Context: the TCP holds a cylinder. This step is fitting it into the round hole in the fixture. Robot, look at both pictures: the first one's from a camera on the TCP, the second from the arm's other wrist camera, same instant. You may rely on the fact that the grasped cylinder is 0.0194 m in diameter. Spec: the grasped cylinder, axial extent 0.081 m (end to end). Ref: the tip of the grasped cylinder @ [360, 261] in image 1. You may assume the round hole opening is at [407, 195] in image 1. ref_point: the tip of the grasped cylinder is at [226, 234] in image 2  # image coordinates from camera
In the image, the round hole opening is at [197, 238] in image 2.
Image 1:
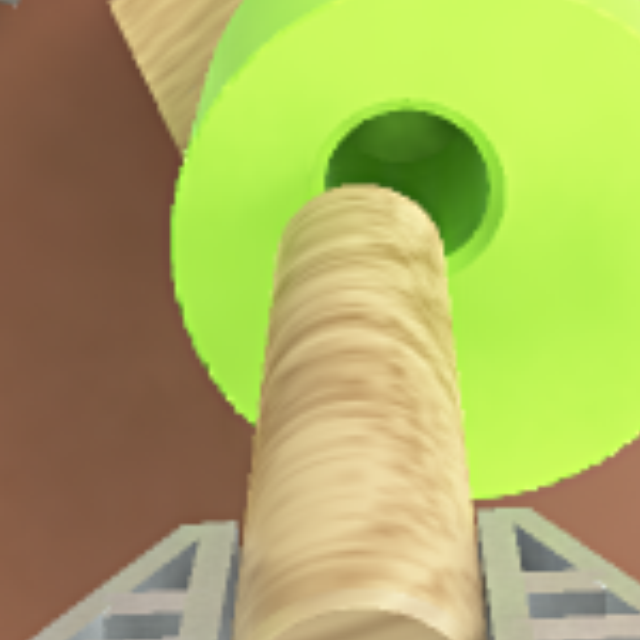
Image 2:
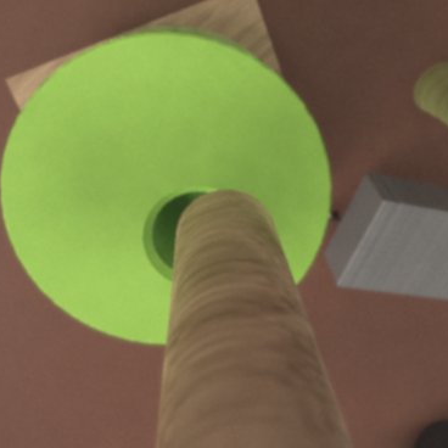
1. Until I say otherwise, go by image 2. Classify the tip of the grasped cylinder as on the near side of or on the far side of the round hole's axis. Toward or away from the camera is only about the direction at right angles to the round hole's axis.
Near side

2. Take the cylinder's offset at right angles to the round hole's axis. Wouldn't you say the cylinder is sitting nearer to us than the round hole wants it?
Yes

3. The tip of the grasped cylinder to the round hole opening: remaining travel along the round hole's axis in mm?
8.8 mm

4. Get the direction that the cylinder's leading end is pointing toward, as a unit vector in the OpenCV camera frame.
[-0.04, -0.26, 0.96]

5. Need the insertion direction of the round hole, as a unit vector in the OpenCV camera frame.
[-0.04, -0.26, 0.96]

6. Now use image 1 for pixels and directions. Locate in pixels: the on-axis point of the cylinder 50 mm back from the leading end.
[360, 484]

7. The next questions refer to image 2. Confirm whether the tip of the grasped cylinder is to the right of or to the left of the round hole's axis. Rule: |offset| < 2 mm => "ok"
Right

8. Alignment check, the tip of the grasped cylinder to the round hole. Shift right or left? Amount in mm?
Left, 5.8 mm

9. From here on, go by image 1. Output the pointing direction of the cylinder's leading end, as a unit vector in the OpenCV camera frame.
[-0.08, -0.48, 0.87]

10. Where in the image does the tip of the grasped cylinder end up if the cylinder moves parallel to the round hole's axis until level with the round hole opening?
[360, 231]

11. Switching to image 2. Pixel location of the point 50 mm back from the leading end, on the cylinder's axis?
[248, 420]

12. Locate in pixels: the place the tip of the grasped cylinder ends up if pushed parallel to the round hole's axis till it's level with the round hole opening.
[224, 217]

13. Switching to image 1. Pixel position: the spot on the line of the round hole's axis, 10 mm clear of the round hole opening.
[409, 226]

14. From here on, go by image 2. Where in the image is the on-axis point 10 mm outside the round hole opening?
[197, 259]
